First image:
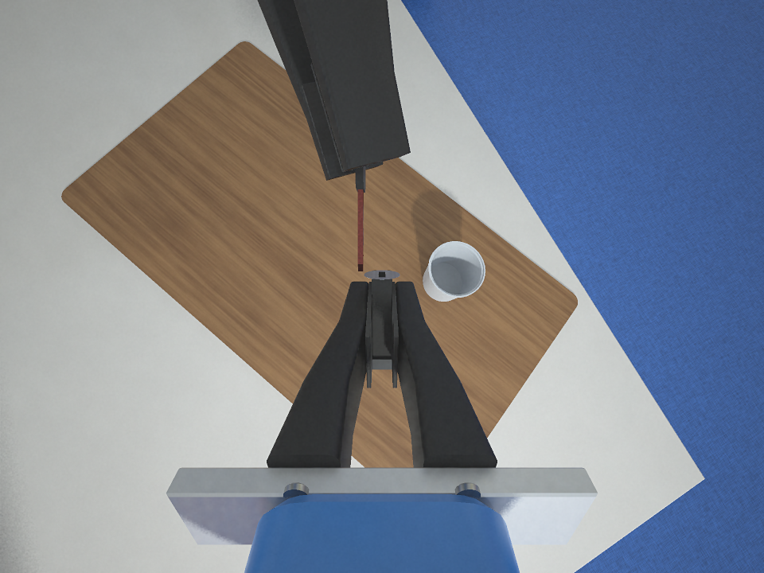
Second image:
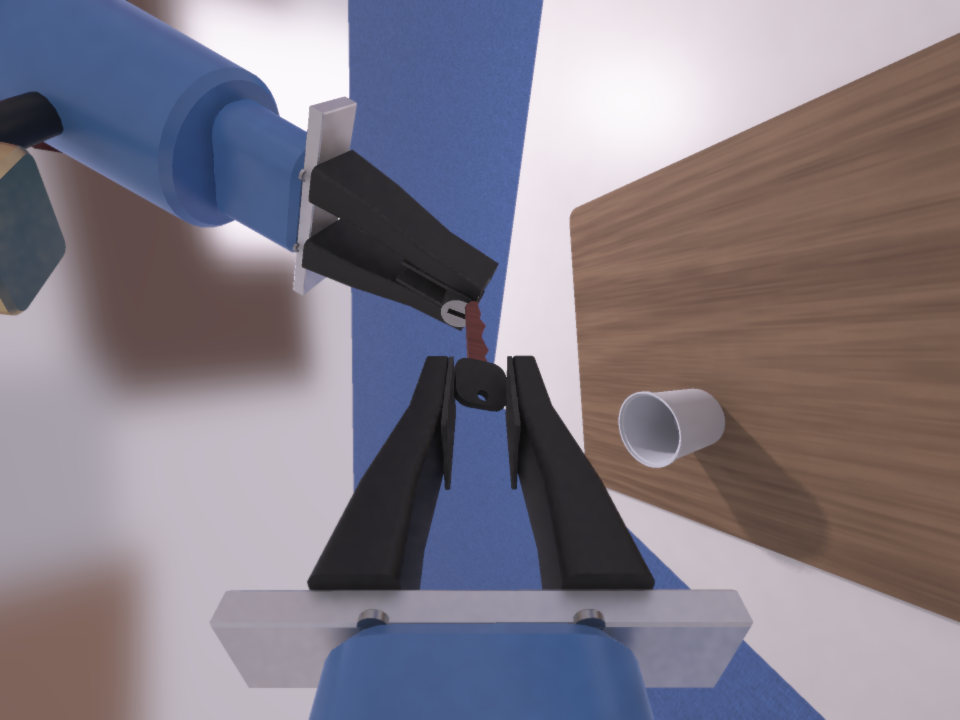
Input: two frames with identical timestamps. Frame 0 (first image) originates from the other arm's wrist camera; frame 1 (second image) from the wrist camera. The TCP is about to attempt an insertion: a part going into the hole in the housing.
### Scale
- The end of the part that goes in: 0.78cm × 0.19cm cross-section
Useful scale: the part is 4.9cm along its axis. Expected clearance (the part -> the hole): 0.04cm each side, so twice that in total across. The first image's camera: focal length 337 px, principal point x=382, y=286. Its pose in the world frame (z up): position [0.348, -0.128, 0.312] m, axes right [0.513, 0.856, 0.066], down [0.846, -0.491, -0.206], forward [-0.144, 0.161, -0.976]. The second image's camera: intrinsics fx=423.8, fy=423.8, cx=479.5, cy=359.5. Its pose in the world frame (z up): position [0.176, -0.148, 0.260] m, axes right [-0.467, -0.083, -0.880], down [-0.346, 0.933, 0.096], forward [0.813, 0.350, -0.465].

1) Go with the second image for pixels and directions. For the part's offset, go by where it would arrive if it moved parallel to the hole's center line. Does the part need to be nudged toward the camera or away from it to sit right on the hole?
Away from it
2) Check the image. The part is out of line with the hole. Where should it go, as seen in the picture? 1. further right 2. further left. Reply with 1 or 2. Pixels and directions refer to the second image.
2
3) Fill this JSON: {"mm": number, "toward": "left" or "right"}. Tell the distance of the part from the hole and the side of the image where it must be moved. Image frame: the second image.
{"mm": 5.7, "toward": "left"}
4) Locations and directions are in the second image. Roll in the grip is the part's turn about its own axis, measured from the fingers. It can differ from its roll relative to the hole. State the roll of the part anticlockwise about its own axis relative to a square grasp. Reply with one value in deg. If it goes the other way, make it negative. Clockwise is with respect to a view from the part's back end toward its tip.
-22
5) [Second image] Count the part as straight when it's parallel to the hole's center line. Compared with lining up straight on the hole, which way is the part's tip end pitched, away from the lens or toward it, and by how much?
Toward the lens, 2°
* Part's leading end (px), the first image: x=360, y=271
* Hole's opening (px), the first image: x=381, y=274
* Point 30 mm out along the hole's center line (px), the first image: x=381, y=193
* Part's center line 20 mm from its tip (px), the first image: x=360, y=219
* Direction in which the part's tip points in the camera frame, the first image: [-0.01, 0.99, 0.12]
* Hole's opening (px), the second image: x=457, y=313
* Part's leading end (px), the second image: x=474, y=303
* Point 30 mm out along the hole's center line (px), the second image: x=446, y=367
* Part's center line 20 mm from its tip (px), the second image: x=477, y=340
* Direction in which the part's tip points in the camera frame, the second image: [-0.06, -0.76, 0.65]
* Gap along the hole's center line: 0.4 mm
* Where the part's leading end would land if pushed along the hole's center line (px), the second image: x=474, y=302
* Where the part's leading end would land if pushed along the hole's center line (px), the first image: x=360, y=271
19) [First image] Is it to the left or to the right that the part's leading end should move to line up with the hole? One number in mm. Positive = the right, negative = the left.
8.2
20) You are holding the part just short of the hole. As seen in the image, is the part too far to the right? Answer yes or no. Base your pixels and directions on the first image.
No
